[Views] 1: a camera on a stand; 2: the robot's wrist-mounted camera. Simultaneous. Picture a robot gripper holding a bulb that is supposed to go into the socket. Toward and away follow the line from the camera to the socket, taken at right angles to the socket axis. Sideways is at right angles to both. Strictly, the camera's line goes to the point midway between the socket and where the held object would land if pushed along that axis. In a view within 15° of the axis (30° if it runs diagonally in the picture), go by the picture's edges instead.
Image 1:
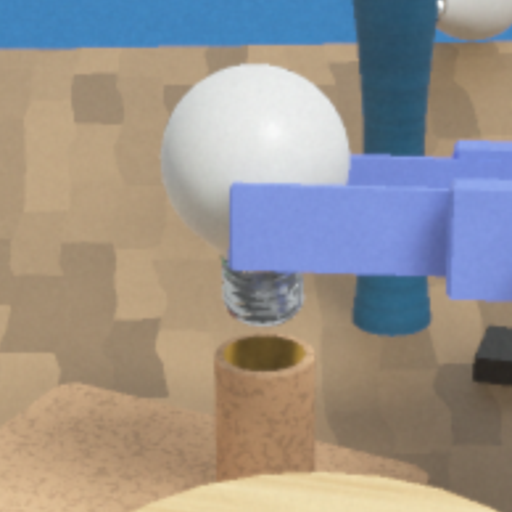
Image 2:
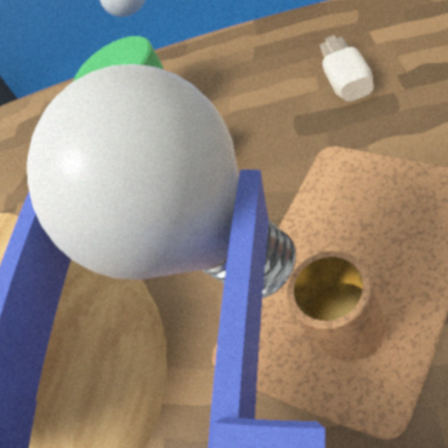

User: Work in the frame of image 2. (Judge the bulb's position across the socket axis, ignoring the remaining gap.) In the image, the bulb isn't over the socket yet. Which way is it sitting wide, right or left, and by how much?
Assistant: Left, 8.9 mm
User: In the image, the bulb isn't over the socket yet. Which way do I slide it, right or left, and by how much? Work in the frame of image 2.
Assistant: Right, 8.9 mm
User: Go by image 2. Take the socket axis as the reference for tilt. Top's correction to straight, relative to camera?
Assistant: 10.9° toward the camera.
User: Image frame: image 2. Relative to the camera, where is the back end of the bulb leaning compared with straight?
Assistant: Away from the camera
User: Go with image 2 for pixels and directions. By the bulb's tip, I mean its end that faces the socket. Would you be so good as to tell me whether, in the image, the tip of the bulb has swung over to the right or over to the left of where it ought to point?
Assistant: It has swung 16.6° over to the right.
